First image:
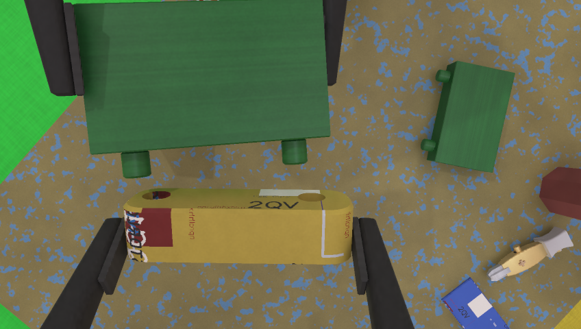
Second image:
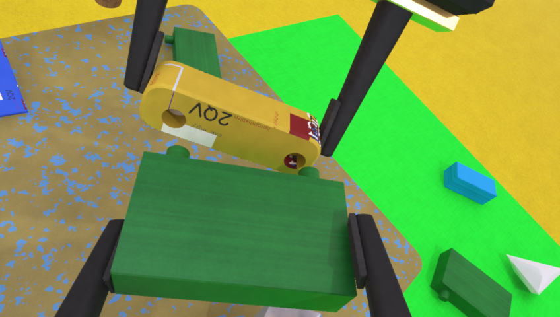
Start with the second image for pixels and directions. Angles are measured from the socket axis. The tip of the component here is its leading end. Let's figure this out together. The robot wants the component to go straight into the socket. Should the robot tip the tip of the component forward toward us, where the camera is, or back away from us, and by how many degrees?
Back away from us, 9.1 degrees.

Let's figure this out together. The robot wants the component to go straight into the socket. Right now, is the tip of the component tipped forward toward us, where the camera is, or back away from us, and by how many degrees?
Forward toward us, 9.1 degrees.

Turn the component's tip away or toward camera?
away

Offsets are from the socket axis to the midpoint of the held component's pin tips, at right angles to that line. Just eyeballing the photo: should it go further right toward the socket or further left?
It should go further left.

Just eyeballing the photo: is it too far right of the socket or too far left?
It's too far right.

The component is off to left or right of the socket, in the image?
Right

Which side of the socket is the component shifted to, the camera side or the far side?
The far side, 2.6 mm.

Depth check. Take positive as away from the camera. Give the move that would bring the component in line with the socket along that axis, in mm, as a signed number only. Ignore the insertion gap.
-2.6

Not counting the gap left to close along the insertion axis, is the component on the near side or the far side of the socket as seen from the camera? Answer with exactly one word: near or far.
far

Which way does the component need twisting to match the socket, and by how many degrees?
Clockwise, 9.9°

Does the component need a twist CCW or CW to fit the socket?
It needs a 9.9° twist CW.

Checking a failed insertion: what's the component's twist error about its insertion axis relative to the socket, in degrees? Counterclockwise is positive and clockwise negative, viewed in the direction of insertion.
9.9°

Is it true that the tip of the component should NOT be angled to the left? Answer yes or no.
yes

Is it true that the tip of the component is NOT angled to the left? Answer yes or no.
no

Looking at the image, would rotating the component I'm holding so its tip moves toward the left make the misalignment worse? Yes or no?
Yes

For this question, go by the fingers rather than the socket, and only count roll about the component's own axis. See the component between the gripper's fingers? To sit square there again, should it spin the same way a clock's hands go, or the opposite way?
It should spin the opposite way to a clock's hands, by 16.3°.

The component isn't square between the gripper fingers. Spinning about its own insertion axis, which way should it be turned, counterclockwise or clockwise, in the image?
counterclockwise
